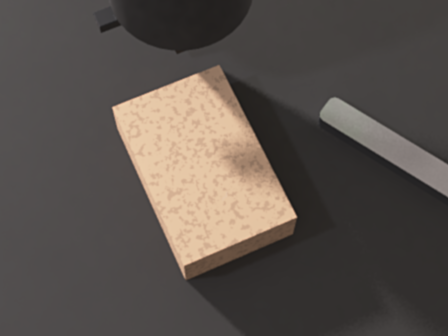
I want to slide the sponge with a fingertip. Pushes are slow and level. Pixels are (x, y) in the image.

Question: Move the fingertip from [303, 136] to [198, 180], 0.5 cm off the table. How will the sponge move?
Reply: It slides along with almost no turn.

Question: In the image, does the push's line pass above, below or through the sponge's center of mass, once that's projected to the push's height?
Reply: Through it

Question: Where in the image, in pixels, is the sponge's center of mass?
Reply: [202, 170]

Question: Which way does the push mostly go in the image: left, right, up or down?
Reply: left
